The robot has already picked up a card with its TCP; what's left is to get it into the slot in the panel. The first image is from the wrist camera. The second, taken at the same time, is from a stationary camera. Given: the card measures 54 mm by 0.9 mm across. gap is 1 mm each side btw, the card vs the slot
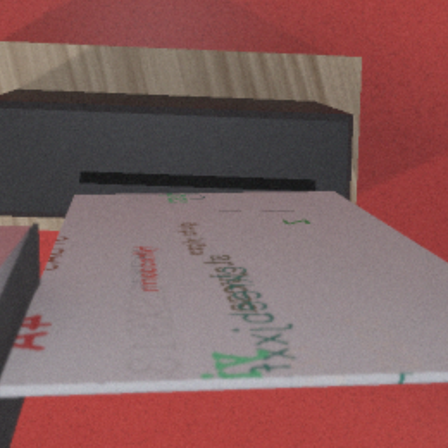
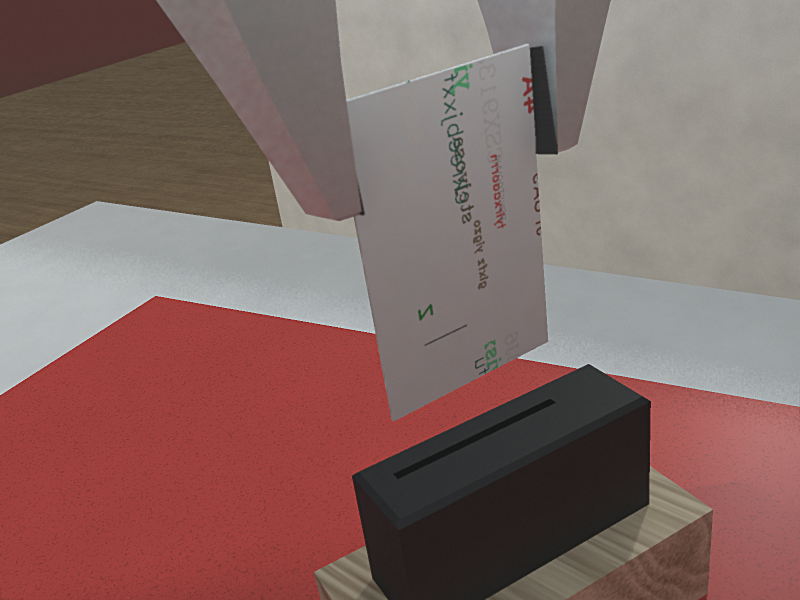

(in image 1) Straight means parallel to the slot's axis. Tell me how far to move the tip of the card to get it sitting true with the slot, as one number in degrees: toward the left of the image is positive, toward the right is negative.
-2°

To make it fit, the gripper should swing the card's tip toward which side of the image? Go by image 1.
Right

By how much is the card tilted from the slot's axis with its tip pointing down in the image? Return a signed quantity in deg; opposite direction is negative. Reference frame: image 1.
1

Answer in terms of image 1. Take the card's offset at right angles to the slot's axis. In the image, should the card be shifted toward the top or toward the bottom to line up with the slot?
Toward the bottom

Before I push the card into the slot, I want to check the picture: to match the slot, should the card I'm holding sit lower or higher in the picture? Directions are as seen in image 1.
lower

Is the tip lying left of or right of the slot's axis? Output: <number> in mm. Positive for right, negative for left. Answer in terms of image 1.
0

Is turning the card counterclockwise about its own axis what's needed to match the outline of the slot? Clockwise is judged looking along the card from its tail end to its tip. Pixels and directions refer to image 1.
No

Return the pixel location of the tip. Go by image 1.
[206, 195]

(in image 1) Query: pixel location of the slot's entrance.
[198, 181]

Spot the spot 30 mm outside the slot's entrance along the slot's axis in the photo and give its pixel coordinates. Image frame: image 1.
[209, 211]

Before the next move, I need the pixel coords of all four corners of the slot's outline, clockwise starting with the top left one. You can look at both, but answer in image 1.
[80, 171], [316, 179], [315, 191], [79, 183]

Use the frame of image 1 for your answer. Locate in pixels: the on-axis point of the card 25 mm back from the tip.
[221, 222]

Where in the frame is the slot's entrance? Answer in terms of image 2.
[477, 436]

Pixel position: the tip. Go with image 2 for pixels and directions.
[473, 379]

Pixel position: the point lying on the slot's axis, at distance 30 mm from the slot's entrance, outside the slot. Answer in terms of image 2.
[468, 349]

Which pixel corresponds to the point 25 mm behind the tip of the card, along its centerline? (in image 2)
[464, 302]

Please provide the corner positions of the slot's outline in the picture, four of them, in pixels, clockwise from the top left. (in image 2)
[392, 473], [550, 398], [556, 402], [397, 479]

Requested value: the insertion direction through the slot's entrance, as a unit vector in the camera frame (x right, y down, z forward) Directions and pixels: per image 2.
[0.12, 0.88, 0.45]

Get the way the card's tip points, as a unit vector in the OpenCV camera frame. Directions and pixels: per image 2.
[0.14, 0.86, 0.49]

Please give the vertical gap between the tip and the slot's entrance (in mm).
21

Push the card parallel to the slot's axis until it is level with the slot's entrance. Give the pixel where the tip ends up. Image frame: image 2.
[480, 438]

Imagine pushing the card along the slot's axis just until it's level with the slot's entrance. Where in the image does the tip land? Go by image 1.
[199, 176]

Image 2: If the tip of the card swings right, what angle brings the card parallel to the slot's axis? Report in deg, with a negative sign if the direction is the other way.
-1

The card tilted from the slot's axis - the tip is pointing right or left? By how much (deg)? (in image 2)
1° right
